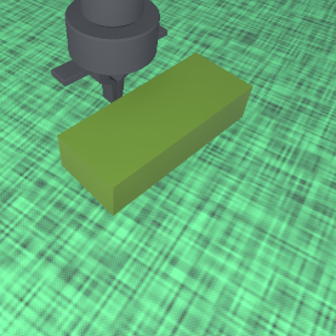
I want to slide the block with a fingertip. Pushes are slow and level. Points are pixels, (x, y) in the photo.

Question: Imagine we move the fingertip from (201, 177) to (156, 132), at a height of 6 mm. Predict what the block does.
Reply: It slides along with almost no turn.
